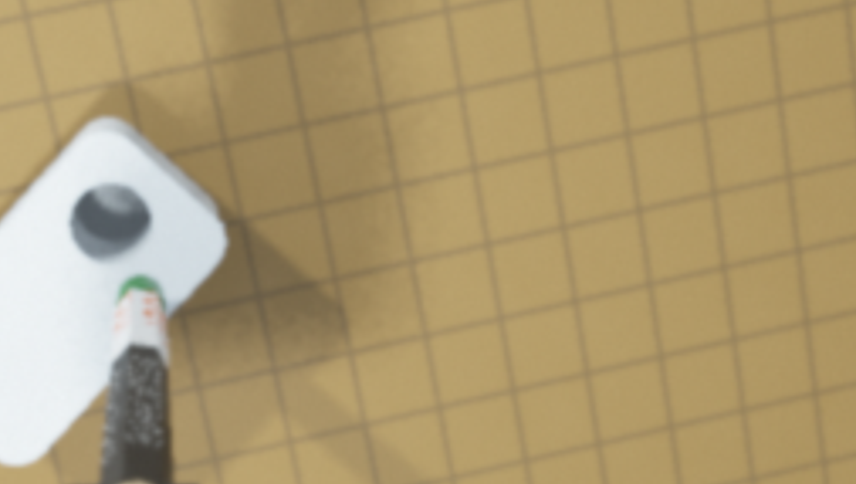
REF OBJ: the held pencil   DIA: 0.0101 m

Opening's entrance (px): (110, 223)
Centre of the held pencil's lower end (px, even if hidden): (140, 296)
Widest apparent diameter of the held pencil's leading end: 39 px
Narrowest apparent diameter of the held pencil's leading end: 37 px
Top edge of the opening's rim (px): (109, 182)
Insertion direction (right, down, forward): [-0.08, -0.21, 0.97]
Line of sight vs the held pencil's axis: 13.6°

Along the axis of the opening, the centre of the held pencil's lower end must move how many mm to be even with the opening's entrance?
Unclear from nearly end-on: about 0 to 14 mm. A side view would help.
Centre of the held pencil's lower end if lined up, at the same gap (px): (109, 229)
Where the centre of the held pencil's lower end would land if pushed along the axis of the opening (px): (140, 289)
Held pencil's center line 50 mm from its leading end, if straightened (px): (139, 365)

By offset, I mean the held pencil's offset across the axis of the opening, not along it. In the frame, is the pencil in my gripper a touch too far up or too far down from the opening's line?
down

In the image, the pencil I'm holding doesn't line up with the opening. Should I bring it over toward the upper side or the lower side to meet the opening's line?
upper
